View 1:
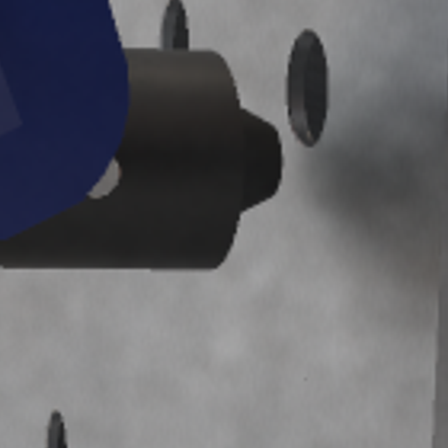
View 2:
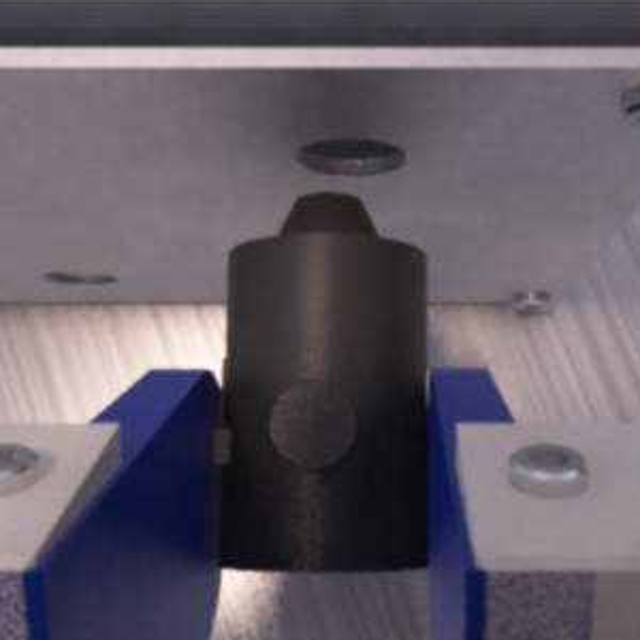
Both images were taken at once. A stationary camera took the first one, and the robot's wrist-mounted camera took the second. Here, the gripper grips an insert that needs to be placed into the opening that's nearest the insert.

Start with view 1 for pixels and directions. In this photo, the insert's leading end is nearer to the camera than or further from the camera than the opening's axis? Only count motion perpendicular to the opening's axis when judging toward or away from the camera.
further
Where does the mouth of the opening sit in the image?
[307, 88]
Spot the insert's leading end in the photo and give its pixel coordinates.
[270, 160]
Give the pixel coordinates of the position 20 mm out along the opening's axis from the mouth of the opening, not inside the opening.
[89, 82]
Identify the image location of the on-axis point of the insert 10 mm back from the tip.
[162, 158]
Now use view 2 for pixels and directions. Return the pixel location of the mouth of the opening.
[352, 158]
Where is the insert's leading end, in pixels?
[328, 201]
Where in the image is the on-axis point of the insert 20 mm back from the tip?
[326, 404]
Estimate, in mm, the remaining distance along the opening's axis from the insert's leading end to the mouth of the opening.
2.2 mm
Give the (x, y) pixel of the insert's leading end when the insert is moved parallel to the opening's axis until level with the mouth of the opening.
[329, 180]
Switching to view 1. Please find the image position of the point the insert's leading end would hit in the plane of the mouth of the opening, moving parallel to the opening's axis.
[293, 161]
